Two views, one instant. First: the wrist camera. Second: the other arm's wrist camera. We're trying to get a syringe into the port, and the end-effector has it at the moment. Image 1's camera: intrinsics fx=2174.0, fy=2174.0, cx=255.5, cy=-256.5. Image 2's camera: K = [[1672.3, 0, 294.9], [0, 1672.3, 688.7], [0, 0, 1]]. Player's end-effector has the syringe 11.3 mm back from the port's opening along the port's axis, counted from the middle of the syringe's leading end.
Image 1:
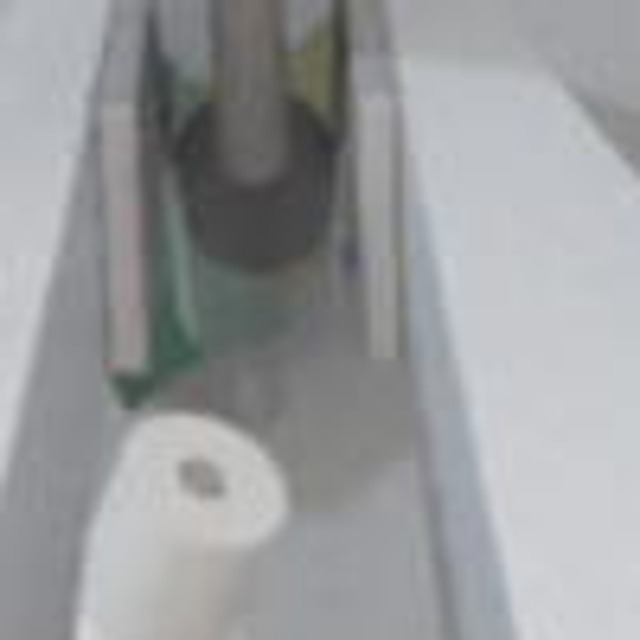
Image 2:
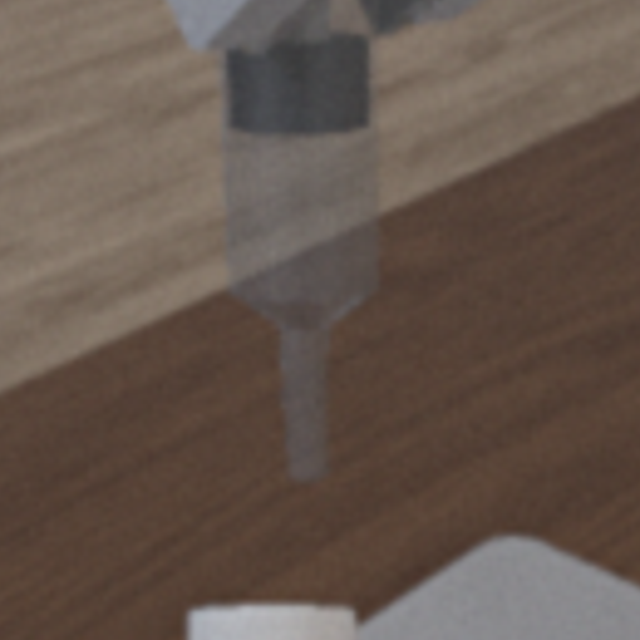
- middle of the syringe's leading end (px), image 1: (266, 404)
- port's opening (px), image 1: (204, 478)
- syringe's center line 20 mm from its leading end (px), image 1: (259, 263)
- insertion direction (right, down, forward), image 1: [-0.33, 0.85, 0.41]
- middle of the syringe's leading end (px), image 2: (307, 474)
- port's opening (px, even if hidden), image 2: (272, 612)
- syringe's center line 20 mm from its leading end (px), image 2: (301, 225)
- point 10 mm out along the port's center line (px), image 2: (272, 492)
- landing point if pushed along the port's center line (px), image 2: (308, 611)
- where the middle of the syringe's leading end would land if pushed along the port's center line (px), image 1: (219, 510)
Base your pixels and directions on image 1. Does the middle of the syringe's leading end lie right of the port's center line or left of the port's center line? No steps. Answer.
right
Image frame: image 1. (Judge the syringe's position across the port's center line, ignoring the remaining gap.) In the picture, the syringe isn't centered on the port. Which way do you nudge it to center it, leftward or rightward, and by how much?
Leftward, 2.1 mm
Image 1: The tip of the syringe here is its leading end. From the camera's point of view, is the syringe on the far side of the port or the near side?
The near side
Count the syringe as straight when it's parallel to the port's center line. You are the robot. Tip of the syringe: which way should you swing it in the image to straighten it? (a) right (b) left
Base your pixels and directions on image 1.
b
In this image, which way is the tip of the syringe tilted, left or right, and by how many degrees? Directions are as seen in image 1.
Right, 13 degrees
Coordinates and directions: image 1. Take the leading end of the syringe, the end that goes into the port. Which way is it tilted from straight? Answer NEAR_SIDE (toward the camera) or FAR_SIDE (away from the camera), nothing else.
FAR_SIDE
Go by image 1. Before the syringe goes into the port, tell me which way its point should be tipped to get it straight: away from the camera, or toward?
Toward
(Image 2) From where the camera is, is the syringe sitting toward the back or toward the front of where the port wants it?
front
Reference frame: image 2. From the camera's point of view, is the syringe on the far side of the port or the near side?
The near side
